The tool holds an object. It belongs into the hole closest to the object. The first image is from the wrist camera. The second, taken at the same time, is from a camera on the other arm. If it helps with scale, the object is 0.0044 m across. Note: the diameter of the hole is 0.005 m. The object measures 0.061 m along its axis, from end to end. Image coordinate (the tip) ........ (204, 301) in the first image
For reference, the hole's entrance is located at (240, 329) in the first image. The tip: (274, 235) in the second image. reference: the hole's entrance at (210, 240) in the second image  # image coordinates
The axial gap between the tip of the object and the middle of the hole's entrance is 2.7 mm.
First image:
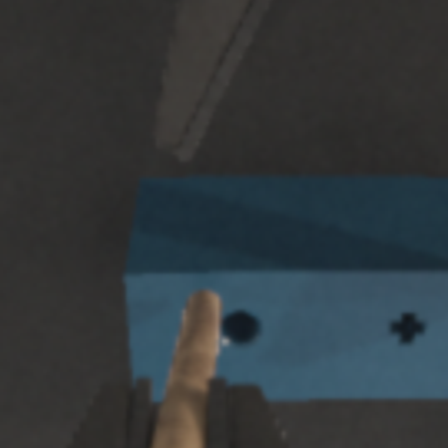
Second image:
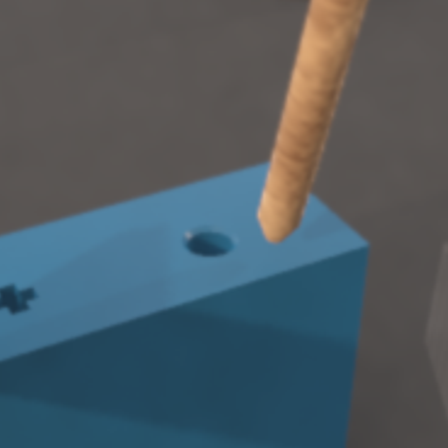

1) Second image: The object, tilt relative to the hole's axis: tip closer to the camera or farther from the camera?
farther

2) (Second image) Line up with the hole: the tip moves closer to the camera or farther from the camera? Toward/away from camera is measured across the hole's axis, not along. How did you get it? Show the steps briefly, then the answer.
The second image: tip at (274, 235), hole at (210, 240)
The first image: tip at (204, 301), hole at (240, 329)
Let g be the gap along the axis, d the offset away from the second image's camera, and s the offset to the right in the second image
s ≈ 6.8 mm
In the second image it looks 0.5 mm out along the axis: 0.83 g + 0.56 d - 0.02 s = 0.5
In the first image it looks -4.2 mm across the axis (right is positive): -0.53 d - 0.85 s = -4.2
Solving: g = 2.8 mm, d = -3.0 mm
Final answer: farther

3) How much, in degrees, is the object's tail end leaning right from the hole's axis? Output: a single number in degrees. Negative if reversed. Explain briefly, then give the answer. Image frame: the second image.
Tip at (274, 235)
20 mm back along its center line: (318, 77)
If it were straight, that would be at (283, 53)
The difference has a component of 33.8 px right
At about 11.16 px/mm, that's 33.8 / 11.16 = 3.0 mm
Its tail end leans asin(3.0 / 20) = 9° that way, so its tip points left
Final answer: 9

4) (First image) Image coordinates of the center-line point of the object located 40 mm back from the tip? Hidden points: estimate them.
(183, 421)

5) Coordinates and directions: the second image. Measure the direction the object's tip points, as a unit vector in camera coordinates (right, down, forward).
[-0.11, 0.62, 0.78]

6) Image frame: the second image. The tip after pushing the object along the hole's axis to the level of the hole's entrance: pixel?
(273, 256)

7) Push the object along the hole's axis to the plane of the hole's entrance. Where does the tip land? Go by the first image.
(204, 291)
